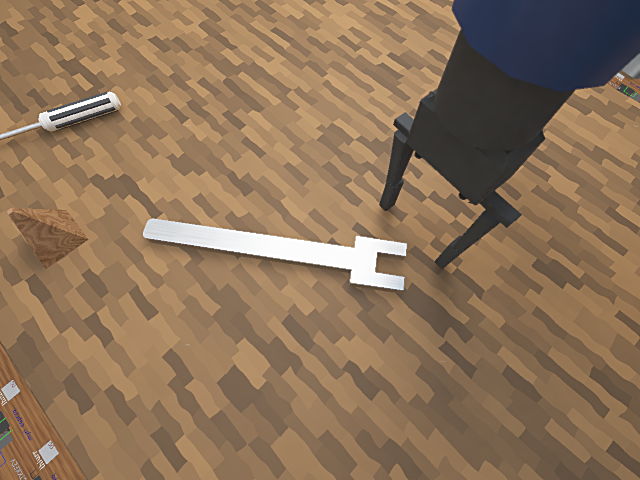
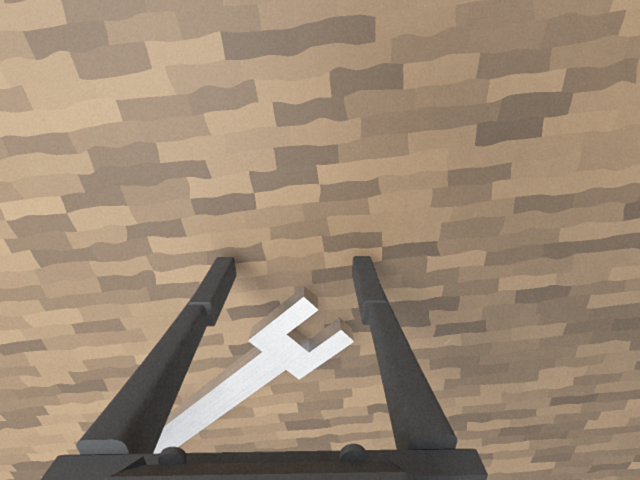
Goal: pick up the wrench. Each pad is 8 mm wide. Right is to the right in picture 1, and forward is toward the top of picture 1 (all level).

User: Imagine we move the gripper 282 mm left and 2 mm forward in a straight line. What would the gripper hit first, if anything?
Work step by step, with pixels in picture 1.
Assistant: Path of the gripper's tip: (413, 232) to (62, 229)
Height above the table: 5 mm to 5 mm
After 27 mm, a finger hits the wrench at (404, 257).
Answer: The wrench
